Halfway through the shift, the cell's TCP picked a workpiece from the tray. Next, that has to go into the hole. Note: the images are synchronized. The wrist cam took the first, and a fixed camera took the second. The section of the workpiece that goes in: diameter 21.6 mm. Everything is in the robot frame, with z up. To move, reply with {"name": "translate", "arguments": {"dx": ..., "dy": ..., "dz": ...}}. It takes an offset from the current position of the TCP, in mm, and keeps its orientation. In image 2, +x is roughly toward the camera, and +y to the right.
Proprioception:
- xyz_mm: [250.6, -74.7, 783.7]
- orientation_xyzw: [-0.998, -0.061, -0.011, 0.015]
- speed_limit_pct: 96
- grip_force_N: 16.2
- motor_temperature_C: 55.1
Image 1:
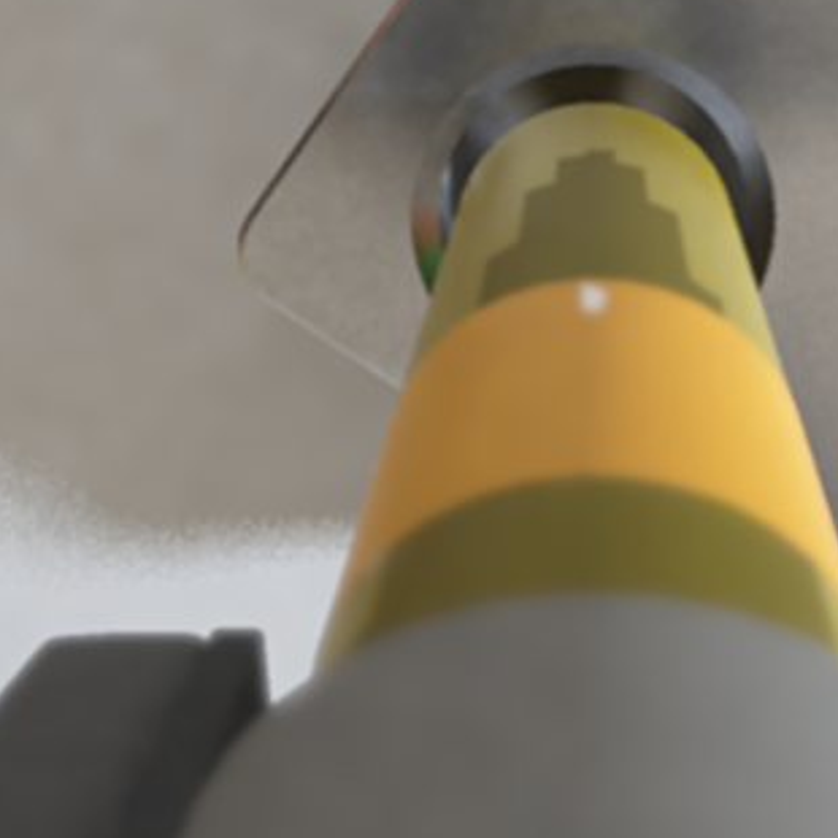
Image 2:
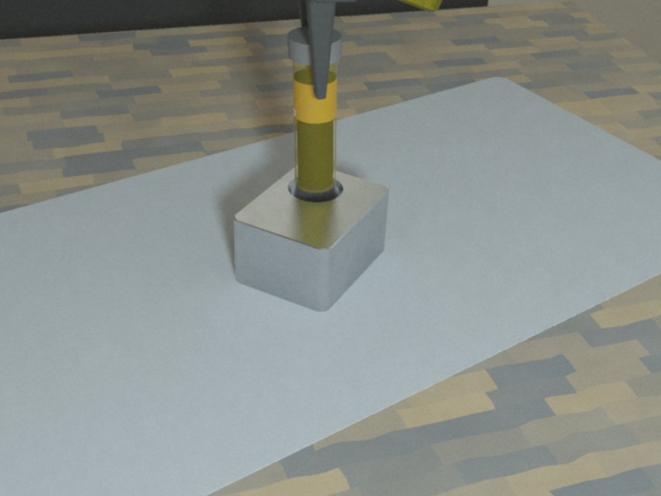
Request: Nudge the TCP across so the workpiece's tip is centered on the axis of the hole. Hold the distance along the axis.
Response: {"name": "translate", "arguments": {"dx": 0.0, "dy": 0.1, "dz": 0.0}}
